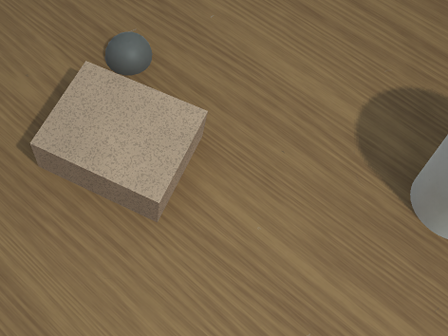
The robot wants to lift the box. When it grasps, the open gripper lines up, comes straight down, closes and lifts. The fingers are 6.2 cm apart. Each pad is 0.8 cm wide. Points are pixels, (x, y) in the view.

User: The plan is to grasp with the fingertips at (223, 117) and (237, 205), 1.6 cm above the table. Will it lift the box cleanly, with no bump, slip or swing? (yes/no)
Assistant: no
